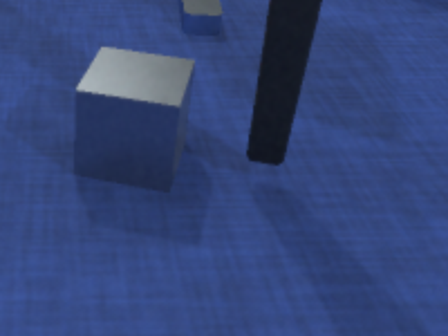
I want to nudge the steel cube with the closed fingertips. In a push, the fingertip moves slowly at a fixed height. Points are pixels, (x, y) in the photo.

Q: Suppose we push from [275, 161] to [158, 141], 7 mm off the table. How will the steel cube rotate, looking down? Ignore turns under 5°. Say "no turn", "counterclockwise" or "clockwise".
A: no turn

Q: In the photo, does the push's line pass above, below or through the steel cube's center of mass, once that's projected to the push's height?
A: Through it

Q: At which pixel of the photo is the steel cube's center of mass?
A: [134, 117]

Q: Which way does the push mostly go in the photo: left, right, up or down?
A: left
